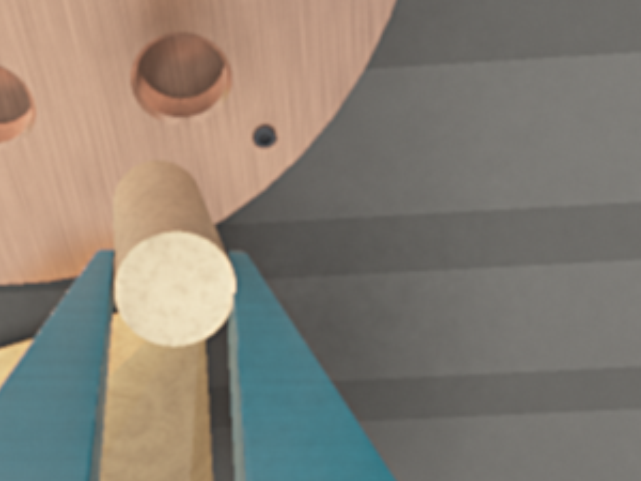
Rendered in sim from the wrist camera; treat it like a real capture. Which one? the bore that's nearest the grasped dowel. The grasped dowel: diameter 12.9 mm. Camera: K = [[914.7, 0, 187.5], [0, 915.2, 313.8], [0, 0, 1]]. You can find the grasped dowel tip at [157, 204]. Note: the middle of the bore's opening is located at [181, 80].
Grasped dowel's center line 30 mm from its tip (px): [170, 267]
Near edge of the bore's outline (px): [182, 37]
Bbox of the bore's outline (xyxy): [135, 37, 226, 120]
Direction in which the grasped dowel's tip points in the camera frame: [-0.08, -0.36, 0.93]
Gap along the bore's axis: 29.4 mm
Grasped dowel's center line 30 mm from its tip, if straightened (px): [152, 348]
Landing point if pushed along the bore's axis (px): [161, 102]

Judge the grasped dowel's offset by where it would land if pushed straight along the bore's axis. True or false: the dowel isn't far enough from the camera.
False

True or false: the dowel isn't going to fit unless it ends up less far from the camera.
True

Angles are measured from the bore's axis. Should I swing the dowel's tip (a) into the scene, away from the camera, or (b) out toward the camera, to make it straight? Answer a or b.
b

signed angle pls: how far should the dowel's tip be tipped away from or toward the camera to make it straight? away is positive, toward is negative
-22°

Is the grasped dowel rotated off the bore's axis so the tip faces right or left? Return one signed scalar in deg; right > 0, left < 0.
-4

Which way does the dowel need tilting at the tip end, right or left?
Right

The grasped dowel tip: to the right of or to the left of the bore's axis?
Left
